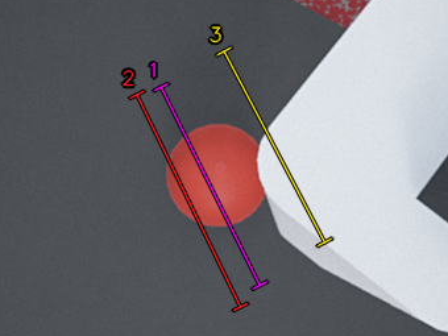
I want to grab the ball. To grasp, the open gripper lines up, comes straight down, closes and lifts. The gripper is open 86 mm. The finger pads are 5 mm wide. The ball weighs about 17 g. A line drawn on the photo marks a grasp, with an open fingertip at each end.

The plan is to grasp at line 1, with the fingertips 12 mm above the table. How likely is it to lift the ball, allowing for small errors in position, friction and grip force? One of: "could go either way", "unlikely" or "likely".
likely
